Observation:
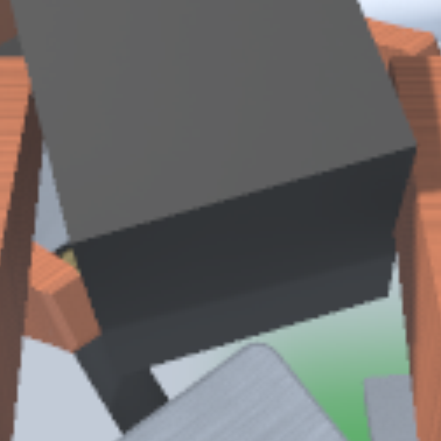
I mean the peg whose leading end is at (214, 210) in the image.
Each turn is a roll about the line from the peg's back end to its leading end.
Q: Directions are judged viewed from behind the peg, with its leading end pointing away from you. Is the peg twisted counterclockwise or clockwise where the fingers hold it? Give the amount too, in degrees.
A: 16 degrees counterclockwise
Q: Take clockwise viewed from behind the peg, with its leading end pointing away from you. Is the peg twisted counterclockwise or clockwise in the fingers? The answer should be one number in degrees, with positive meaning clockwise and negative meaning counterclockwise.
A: -16
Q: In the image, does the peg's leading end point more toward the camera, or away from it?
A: Away
